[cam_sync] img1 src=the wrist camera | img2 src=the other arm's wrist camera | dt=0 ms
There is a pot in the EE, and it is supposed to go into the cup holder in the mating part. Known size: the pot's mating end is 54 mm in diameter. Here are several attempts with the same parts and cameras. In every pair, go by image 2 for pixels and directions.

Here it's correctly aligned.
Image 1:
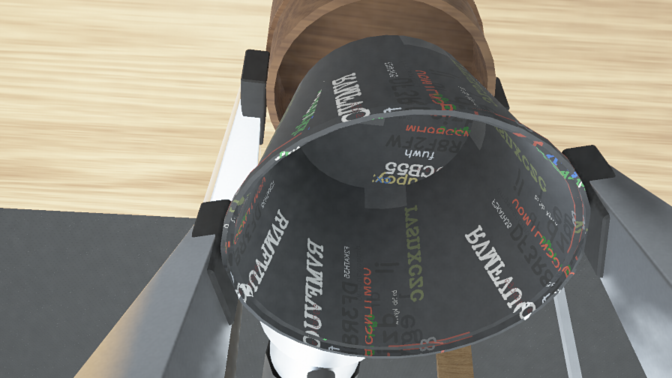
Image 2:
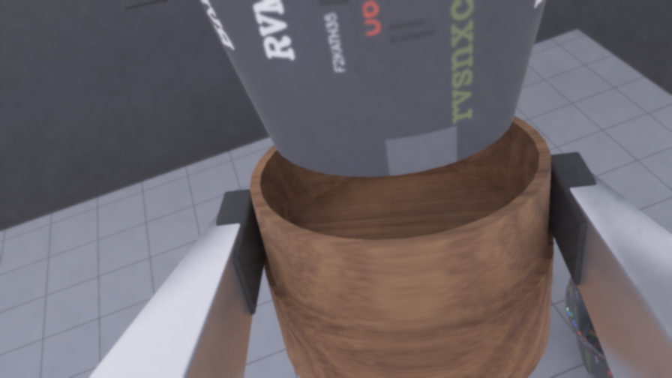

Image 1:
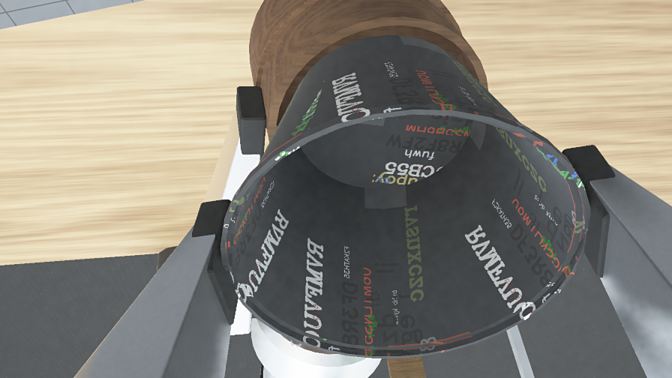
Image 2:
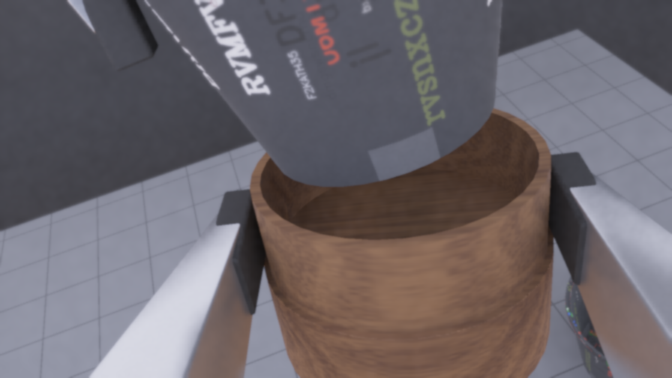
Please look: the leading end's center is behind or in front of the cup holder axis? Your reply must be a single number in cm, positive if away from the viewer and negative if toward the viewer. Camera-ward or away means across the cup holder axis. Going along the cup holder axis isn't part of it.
+0.65

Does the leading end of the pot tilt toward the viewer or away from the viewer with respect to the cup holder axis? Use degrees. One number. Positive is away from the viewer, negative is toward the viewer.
+2

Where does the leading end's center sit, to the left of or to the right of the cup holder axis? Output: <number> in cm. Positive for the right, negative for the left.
-0.23
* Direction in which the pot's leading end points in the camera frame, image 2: [0.31, 0.80, 0.52]
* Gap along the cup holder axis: 0.75 cm

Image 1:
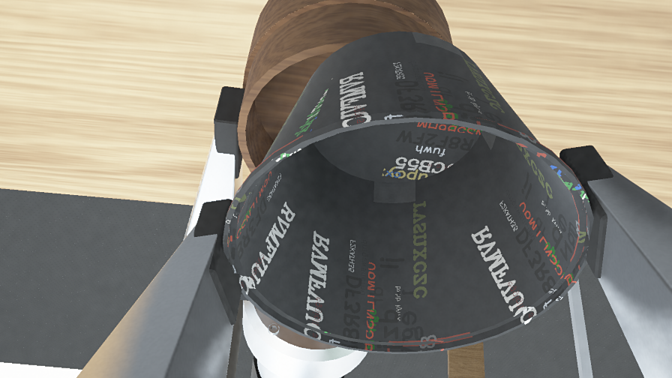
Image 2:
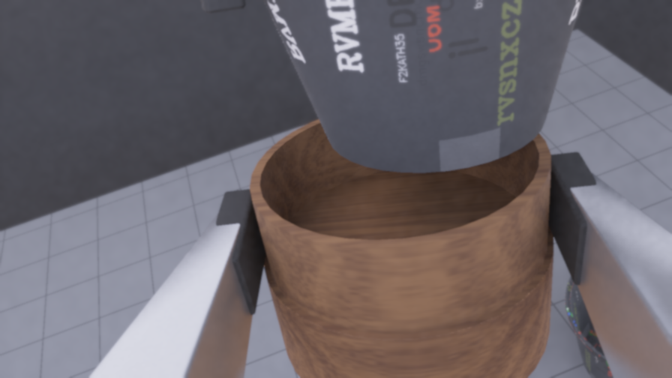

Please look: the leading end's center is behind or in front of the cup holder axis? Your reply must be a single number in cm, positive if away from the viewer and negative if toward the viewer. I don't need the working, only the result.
+1.47

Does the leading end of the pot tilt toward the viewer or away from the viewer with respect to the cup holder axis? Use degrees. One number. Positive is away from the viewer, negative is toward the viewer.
0

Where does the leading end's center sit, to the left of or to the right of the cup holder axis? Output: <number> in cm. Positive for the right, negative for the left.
+1.01
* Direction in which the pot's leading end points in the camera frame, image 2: [0.16, 0.85, 0.51]
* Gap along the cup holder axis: 0.23 cm

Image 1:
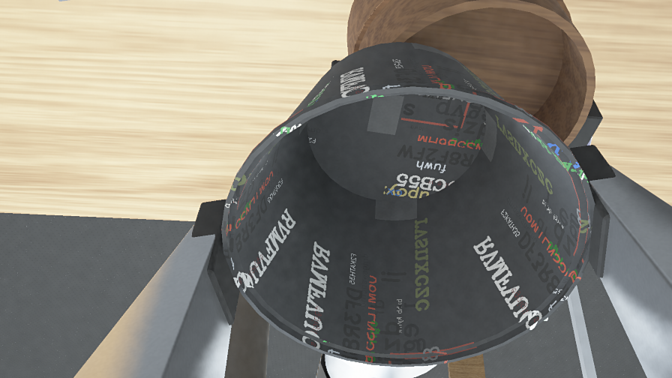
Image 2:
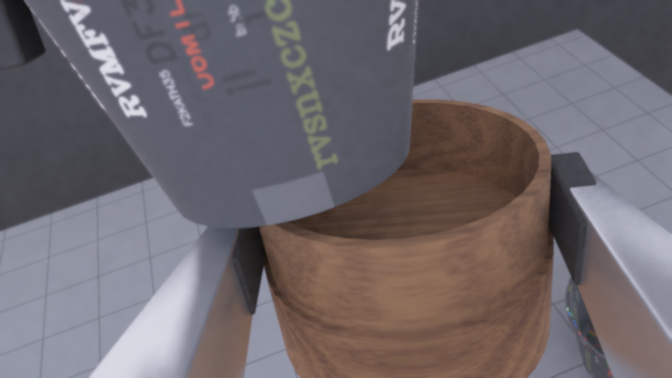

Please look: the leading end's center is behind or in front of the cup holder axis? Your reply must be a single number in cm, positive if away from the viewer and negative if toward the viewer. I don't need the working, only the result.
-0.39

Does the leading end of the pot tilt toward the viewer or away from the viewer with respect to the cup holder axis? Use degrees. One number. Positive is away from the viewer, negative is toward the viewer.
-6

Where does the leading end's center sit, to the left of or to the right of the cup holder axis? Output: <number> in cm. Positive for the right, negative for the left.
-2.37
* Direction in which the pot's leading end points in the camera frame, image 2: [0.22, 0.88, 0.42]
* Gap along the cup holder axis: 0.44 cm
